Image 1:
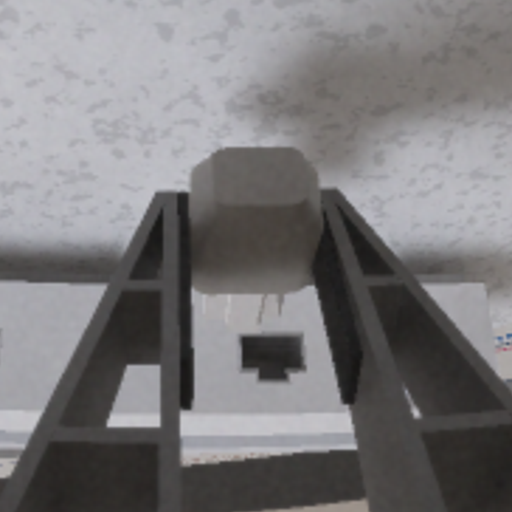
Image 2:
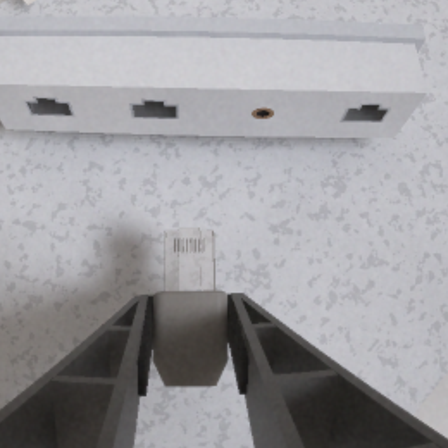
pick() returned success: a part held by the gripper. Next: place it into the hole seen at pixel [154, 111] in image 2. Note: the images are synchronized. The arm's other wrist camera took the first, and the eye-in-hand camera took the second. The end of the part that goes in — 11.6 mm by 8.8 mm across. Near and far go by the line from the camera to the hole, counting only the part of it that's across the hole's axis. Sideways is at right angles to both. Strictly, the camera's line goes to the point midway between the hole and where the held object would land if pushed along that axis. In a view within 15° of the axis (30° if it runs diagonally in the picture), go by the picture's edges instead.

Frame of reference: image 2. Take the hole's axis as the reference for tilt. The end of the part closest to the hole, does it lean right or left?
It leans left.

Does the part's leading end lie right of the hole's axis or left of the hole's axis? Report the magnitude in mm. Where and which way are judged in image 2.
10.2 mm right

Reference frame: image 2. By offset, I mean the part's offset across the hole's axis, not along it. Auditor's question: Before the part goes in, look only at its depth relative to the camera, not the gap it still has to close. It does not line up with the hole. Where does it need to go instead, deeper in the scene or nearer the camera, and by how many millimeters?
Deeper in the scene, 4.2 mm
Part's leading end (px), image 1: [240, 300]
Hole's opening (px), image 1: [271, 352]
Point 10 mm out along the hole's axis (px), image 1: [279, 334]
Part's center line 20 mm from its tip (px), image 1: [249, 240]
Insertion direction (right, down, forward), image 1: [-0.05, 0.58, 0.81]
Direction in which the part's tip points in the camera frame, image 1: [0.00, 0.59, 0.81]
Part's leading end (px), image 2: [189, 233]
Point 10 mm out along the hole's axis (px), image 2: [152, 144]
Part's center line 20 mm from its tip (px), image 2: [190, 315]
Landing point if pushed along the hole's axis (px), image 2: [192, 105]
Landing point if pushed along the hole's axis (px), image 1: [219, 371]
